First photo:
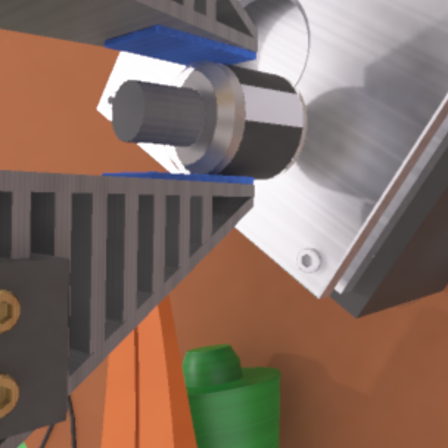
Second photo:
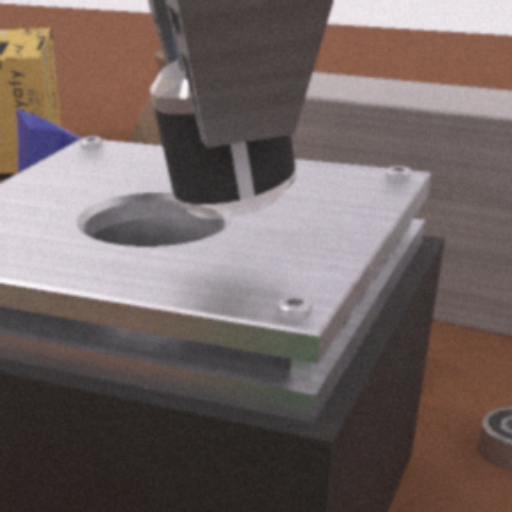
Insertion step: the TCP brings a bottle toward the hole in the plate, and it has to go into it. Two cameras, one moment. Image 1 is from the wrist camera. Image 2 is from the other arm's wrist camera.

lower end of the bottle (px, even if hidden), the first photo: (273, 128)
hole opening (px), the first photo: (251, 51)
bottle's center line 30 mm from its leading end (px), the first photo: (144, 112)
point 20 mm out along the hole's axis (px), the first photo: (191, 31)
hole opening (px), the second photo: (154, 217)
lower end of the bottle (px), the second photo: (236, 197)
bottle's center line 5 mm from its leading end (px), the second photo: (231, 168)
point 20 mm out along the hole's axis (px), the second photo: (149, 103)
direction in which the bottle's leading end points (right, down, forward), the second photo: [0.22, 0.78, 0.59]
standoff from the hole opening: 8.7 mm
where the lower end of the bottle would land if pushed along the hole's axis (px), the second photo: (236, 249)
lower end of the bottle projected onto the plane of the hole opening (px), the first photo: (297, 132)
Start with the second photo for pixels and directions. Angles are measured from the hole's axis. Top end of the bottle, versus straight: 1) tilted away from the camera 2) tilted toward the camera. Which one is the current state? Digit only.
2
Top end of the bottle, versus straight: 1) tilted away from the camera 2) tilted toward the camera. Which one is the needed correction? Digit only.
1
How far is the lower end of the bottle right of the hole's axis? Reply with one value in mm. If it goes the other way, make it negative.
14.4
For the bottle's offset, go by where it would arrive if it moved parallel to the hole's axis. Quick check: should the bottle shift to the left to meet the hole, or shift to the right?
It should shift to the left.
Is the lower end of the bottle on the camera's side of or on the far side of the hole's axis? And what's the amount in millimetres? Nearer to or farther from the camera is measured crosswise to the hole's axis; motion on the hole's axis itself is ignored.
camera's side, 16.2 mm
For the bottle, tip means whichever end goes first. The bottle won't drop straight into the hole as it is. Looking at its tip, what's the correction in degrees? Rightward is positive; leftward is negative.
-11°
